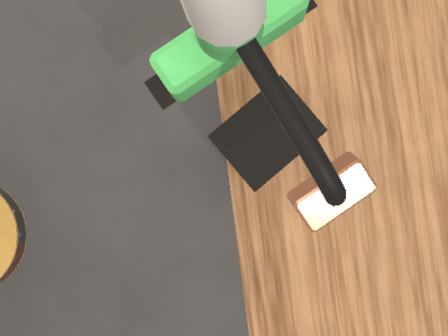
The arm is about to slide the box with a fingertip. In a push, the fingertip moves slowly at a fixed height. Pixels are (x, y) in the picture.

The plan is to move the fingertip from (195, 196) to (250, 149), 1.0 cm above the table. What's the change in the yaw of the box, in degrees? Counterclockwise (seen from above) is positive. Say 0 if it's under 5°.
0
